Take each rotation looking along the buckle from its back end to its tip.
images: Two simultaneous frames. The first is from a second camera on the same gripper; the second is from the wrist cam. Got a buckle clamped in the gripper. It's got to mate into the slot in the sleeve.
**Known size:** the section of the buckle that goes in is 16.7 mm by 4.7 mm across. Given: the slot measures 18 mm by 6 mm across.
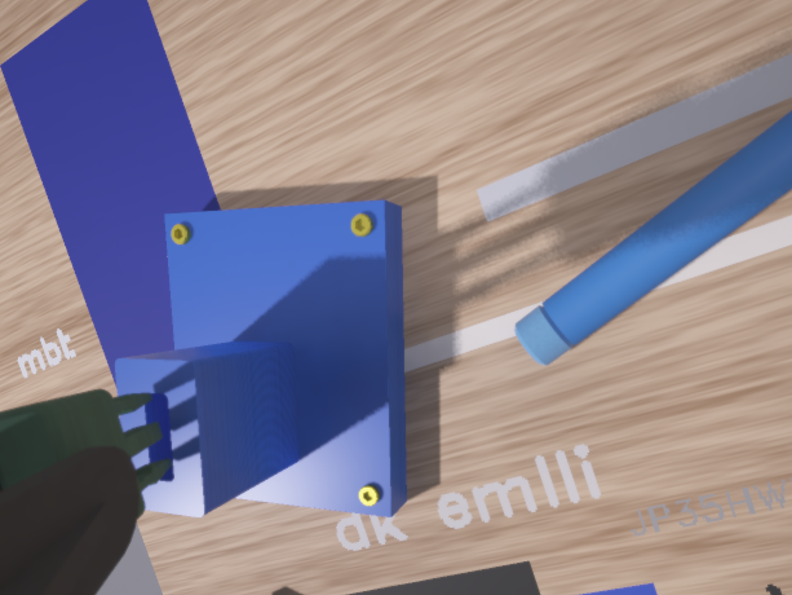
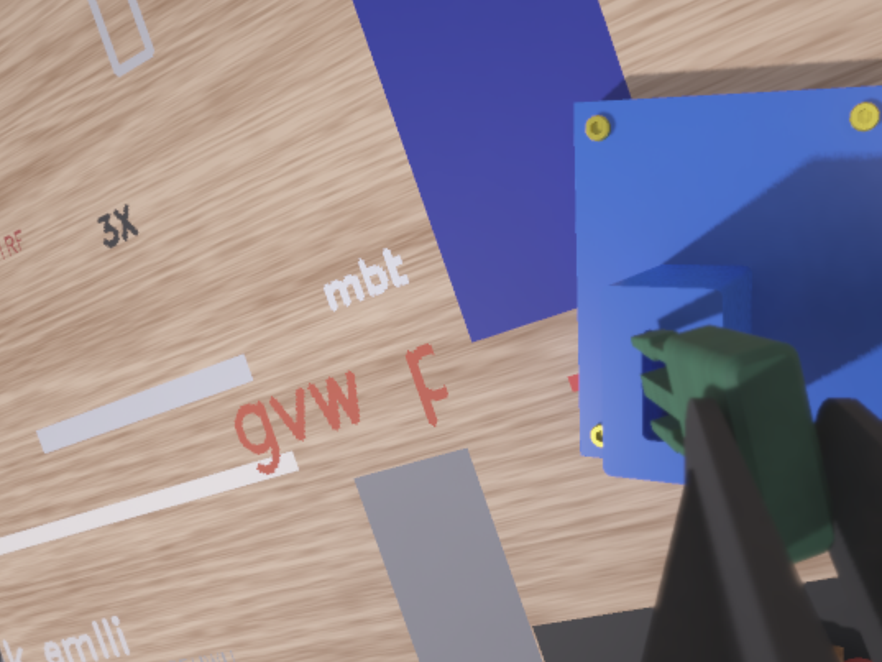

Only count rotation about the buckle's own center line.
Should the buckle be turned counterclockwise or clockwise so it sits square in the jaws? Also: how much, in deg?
clockwise, 14.2°
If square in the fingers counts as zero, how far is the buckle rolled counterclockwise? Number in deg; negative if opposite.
14.2
